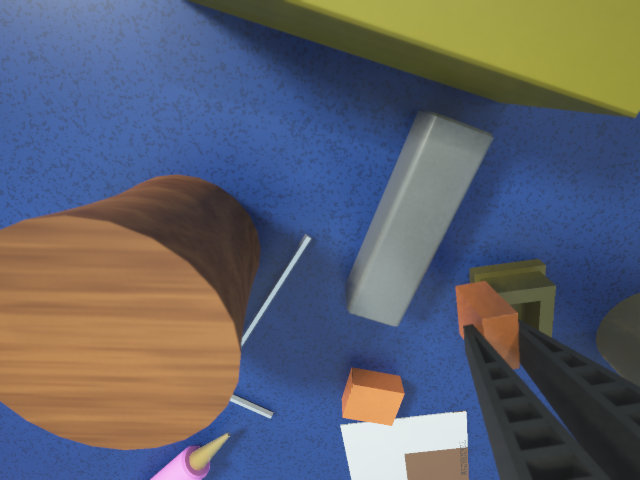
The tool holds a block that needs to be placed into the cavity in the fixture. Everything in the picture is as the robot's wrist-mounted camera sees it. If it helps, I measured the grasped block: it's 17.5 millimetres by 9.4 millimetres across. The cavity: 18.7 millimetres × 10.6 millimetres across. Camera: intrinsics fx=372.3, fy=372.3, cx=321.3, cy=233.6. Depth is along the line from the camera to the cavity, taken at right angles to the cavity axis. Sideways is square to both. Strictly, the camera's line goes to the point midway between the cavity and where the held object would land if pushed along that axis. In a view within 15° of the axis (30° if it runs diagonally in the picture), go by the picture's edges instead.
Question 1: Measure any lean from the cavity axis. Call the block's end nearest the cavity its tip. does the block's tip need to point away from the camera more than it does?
no

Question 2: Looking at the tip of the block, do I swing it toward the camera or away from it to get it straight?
Toward

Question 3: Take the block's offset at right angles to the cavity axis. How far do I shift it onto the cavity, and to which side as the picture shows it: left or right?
9.6 mm to the right

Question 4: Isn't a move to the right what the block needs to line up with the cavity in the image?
Yes

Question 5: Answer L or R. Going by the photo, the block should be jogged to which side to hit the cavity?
R

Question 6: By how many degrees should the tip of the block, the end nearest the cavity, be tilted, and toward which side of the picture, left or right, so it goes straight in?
4.1° to the right

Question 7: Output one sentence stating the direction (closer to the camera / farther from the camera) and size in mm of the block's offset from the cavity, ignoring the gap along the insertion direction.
The block is 17.7 mm closer to the camera.

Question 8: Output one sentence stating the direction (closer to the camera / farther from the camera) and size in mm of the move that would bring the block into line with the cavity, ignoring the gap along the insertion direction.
Move it 17.7 mm farther from the camera.
